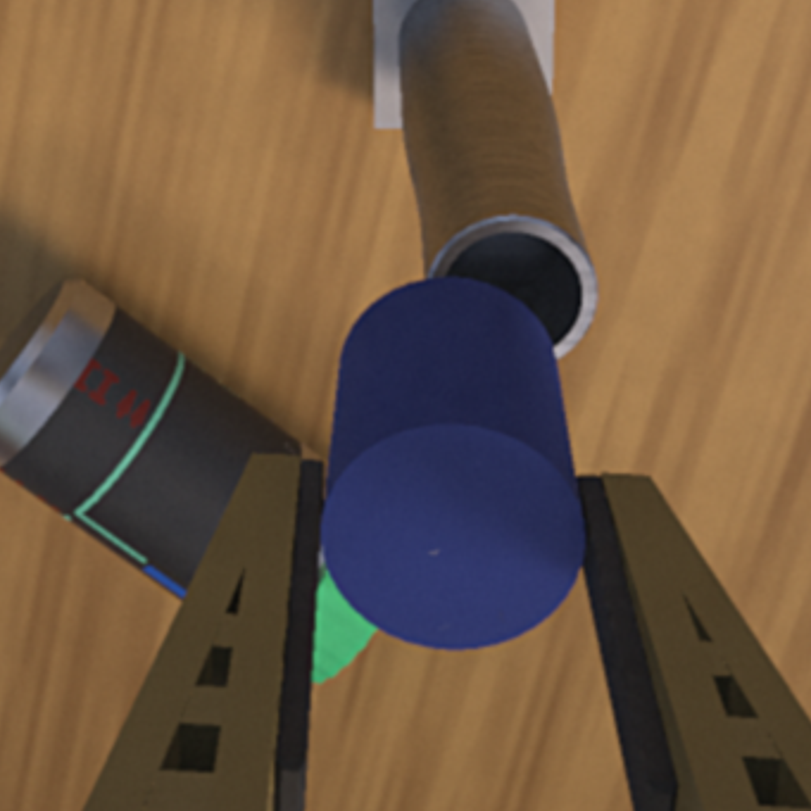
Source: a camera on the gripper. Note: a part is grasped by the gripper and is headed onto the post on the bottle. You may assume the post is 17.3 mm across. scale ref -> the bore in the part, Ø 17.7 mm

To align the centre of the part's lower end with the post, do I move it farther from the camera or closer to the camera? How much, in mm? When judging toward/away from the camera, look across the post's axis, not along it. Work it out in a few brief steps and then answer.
Leading end at (447, 374), post at (511, 297)
Gap along the axis ≈ 10.9 mm
Pushed straight on, it lands at (442, 319)
Its miss has a component of 14.0 px farther from the camera
Scale that way ≈ 9.09 px/mm
Offset = 14.0 / 9.09 = 1.5 mm
Answer: 1.5 mm closer
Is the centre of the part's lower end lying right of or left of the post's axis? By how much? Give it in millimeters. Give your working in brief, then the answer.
Leading end at (447, 374), post at (511, 297)
Gap along the axis ≈ 10.9 mm
Pushed straight on, it lands at (442, 319)
Its miss has a component of 71.7 px left
Scale that way ≈ 10.01 px/mm
Offset = 71.7 / 10.01 = 7.2 mm
Answer: 7.2 mm left
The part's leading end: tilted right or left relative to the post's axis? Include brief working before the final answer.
Leading end at (447, 374)
20 mm back along its center line: (451, 504)
If it were straight, that would be at (458, 500)
The difference has a component of 8.3 px left
At about 12.42 px/mm, that's 8.3 / 12.42 = 0.7 mm
Its rear end leans asin(0.7 / 20) = 2° that way, so its leading end points right
Answer: right
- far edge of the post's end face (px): (522, 373)
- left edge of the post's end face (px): (426, 307)
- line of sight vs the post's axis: 27°
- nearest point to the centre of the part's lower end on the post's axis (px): (522, 350)
